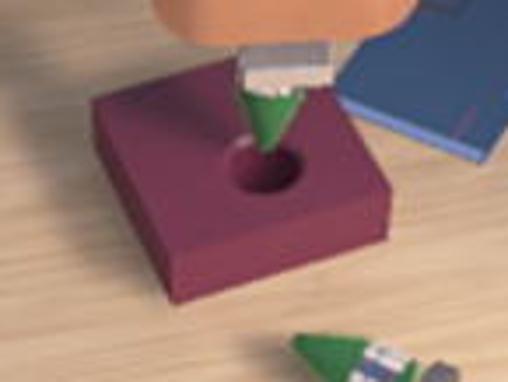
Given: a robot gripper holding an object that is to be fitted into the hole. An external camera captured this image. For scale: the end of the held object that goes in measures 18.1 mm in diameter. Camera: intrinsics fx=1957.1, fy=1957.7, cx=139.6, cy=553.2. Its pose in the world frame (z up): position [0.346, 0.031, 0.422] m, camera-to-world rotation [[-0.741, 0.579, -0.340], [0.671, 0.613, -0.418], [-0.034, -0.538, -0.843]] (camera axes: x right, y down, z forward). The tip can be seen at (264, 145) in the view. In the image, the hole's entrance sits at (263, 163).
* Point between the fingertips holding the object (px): (271, 23)
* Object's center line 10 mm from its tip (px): (267, 114)
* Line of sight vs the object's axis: 56 degrees
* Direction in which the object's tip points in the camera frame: [-0.03, 0.70, 0.72]
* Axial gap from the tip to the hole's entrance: 7.6 mm
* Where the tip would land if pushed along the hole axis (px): (263, 165)
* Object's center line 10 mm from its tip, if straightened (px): (264, 119)
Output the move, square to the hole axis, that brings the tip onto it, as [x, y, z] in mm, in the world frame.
[-0.4, -0.4, 0.0]
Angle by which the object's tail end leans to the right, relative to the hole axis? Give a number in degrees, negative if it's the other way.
3
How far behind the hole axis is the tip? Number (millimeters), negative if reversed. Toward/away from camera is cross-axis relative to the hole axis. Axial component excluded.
-0.6
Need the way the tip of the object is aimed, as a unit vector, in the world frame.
[0.18, 0.11, -0.98]
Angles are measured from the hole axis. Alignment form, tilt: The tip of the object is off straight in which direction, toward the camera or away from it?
The tip is off straight by 12° toward the camera.
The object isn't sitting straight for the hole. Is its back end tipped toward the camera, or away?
Away
